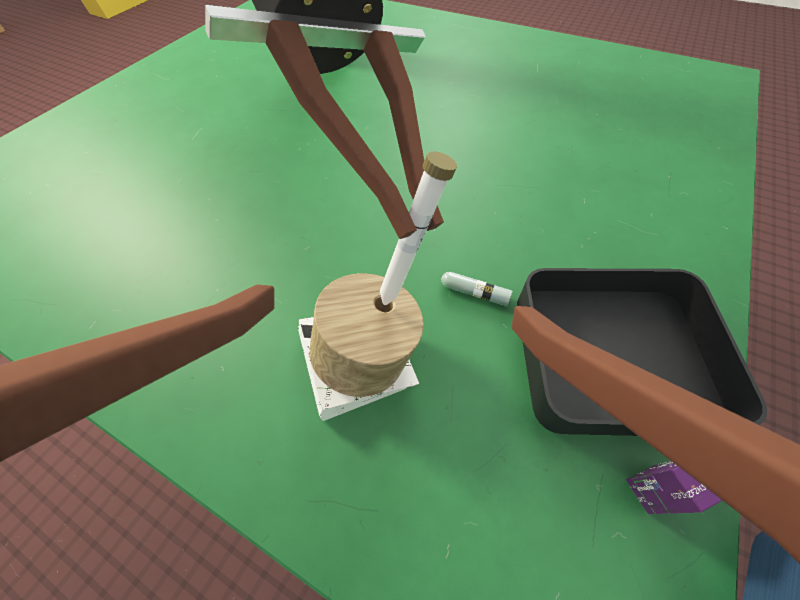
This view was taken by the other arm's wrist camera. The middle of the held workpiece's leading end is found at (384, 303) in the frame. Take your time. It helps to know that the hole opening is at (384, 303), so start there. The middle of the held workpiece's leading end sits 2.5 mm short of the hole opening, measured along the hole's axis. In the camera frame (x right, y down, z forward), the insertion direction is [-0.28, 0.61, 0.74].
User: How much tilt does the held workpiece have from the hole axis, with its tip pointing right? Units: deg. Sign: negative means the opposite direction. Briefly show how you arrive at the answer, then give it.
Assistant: Tip at (384, 303)
50 mm back along its center line: (406, 249)
If it were straight, that would be at (404, 250)
The difference has a component of 1.1 px right
At about 1.77 px/mm, that's 1.1 / 1.77 = 0.6 mm
Its back end leans asin(0.6 / 50) = 1° that way, so its tip points left
Final answer: -1

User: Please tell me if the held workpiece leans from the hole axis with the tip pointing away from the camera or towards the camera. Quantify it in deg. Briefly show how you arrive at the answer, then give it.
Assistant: Tip at (384, 303)
50 mm back along its center line: (406, 249)
If it were straight, that would be at (404, 250)
The difference has a component of 2.3 px away from the camera
At about 1.19 px/mm, that's 2.3 / 1.19 = 1.9 mm
Its back end leans asin(1.9 / 50) = 2° that way, so its tip points towards the camera
Final answer: 2° towards
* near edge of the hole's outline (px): (381, 310)
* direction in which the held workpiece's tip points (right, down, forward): [-0.29, 0.63, 0.72]
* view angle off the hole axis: 39°
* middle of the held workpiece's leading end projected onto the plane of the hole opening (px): (384, 305)
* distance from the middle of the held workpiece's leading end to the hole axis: 1.7 mm
